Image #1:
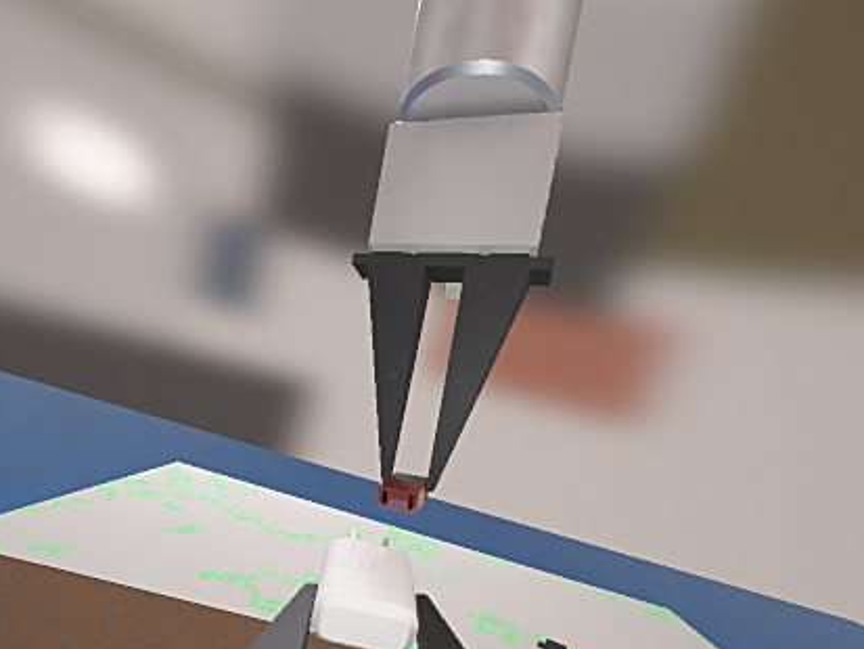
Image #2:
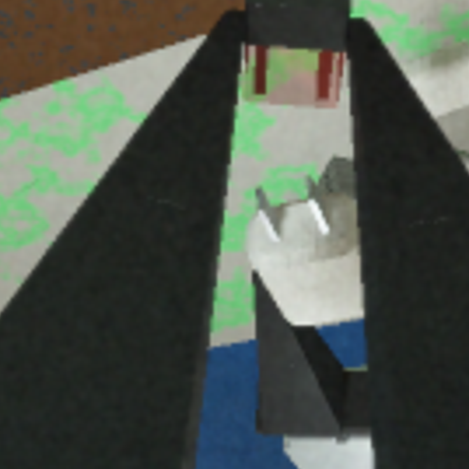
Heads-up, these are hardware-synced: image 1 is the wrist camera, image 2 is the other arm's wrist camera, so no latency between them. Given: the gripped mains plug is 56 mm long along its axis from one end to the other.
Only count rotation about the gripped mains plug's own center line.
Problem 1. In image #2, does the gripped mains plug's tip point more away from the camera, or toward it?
Toward
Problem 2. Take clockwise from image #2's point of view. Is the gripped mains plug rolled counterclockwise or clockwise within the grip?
Counterclockwise
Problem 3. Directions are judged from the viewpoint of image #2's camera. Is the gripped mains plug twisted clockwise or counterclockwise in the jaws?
Counterclockwise
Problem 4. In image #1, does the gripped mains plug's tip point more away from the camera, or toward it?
Away
